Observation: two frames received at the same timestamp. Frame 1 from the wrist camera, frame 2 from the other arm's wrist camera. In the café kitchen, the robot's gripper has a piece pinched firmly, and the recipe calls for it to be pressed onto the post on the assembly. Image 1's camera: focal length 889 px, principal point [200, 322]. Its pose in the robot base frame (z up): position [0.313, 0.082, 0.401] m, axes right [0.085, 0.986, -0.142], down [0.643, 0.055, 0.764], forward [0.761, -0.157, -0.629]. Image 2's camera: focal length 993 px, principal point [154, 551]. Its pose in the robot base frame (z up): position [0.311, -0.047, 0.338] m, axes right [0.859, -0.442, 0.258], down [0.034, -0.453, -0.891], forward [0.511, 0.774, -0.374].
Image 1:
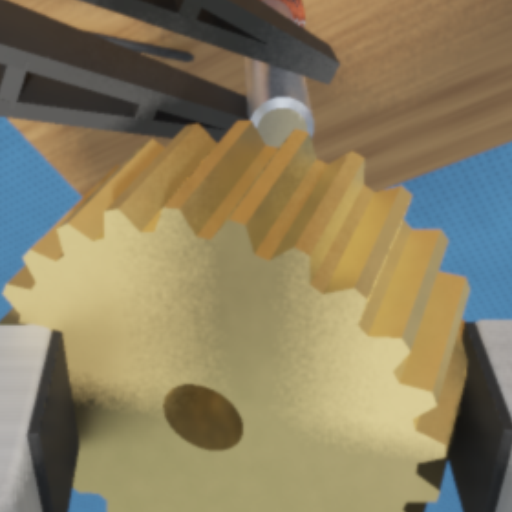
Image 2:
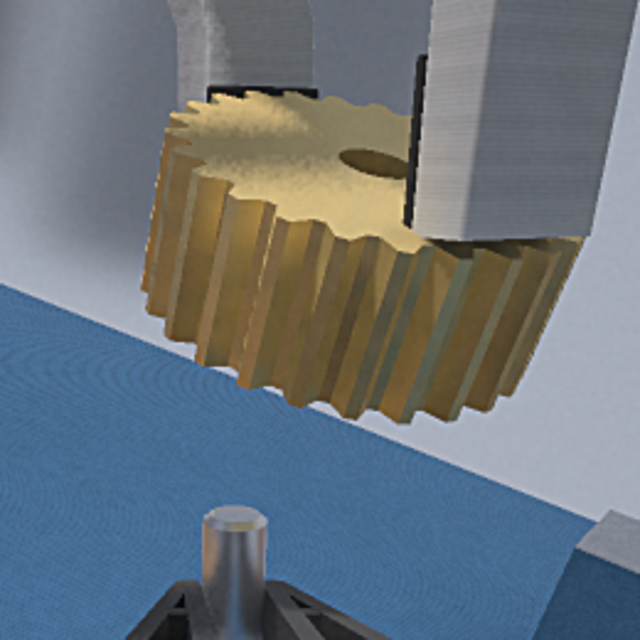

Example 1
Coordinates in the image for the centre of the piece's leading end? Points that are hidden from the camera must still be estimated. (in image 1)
[262, 314]
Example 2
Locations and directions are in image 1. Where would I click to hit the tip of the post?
[281, 131]
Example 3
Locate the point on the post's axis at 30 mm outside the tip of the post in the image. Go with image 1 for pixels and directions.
[294, 231]
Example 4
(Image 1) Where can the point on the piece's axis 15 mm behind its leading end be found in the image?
[224, 380]
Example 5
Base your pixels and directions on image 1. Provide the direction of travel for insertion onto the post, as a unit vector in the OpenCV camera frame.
[0.02, -0.61, 0.80]
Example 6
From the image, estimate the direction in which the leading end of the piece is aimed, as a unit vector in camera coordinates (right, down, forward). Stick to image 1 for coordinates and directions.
[0.38, -0.57, 0.73]
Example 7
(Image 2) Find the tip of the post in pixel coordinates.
[235, 513]
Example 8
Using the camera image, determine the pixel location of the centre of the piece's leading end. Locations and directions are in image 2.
[332, 314]
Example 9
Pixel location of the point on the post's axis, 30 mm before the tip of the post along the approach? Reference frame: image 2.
[241, 319]
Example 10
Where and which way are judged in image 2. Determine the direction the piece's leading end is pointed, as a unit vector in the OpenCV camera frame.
[-0.15, 0.75, 0.64]
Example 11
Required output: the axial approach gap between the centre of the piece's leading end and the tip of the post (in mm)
30
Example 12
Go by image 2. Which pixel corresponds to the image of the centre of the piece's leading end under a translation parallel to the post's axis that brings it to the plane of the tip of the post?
[319, 509]
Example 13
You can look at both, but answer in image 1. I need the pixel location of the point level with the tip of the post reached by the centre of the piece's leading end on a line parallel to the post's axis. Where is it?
[255, 204]
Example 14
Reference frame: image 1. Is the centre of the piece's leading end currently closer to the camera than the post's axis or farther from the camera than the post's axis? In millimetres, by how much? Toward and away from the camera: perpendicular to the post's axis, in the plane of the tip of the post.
13 mm farther
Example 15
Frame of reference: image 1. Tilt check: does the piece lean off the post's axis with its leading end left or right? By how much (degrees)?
21° right
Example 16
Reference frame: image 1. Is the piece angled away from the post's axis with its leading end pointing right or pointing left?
right
